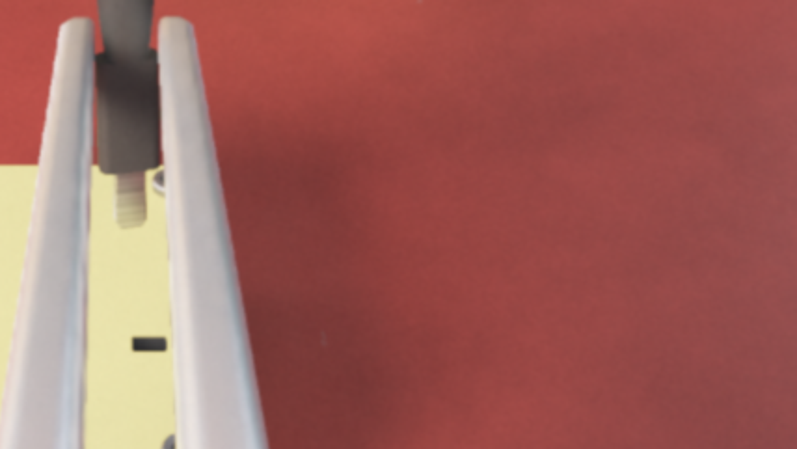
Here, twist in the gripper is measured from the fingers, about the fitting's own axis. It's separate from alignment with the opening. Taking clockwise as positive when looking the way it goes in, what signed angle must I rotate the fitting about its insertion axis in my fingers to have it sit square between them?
11°
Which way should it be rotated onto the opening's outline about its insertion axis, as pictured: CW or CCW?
CW
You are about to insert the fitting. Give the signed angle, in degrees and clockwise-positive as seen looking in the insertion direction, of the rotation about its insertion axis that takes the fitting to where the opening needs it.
+12°
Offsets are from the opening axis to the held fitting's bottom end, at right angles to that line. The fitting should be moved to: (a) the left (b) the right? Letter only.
b
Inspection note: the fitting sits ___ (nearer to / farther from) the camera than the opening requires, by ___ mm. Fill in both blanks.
Farther from, 7.8 mm
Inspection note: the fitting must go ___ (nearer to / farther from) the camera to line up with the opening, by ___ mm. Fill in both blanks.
Nearer to, 7.8 mm
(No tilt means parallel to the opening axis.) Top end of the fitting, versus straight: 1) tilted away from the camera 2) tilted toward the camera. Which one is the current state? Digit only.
1
